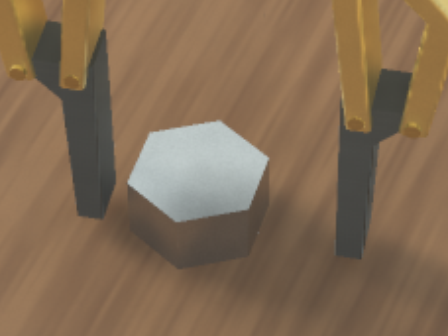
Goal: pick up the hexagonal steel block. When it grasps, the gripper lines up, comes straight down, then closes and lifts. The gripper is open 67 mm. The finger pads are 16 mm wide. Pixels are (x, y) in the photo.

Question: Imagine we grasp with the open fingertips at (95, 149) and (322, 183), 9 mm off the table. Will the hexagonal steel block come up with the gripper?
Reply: Yes
